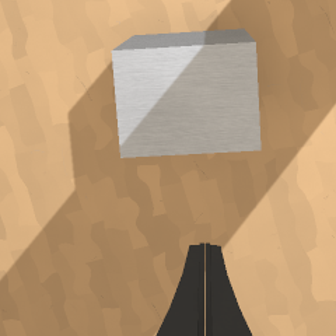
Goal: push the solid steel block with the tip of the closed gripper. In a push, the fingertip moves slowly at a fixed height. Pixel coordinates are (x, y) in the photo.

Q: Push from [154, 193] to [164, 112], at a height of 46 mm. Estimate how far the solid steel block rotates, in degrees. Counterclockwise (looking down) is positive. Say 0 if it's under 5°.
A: -12
